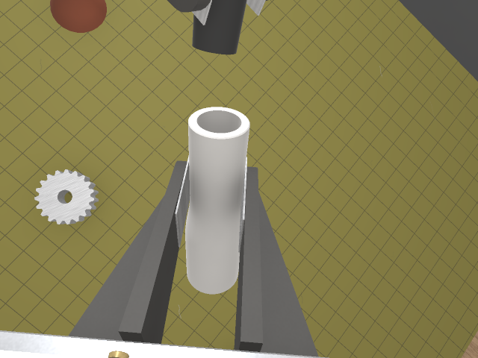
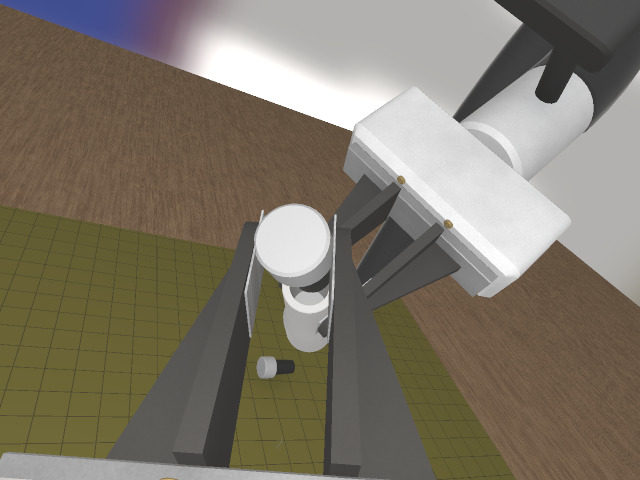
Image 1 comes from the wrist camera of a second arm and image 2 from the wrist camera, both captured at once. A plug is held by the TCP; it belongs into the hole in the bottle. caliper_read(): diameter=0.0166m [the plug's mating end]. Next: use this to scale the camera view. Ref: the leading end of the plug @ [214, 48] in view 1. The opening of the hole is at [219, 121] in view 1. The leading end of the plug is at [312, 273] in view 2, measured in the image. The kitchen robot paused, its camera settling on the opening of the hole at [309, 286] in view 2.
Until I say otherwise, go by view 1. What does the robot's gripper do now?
Tilt the plug's rear end 6° left and 8° toward the camera, pivoting on its tip. Move the plug 2.7 mm right and 1.2 mm toward the camera. Then push it straight in.
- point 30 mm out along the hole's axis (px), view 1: [222, 40]
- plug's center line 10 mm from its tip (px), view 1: [218, 16]
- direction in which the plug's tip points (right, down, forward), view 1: [-0.16, 0.84, 0.52]
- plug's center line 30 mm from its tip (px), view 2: [296, 247]
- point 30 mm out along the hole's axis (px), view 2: [309, 263]
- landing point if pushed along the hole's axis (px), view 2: [311, 292]
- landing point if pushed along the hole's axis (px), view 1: [212, 119]
